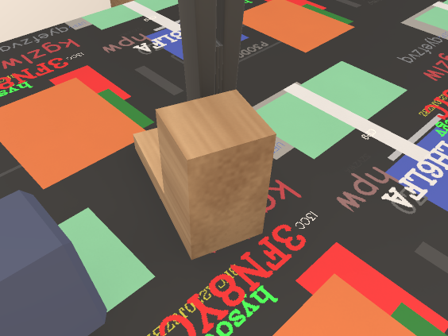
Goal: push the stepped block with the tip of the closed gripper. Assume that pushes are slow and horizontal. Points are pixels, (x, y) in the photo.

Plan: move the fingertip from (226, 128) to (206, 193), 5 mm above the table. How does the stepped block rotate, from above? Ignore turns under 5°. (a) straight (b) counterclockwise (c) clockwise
b
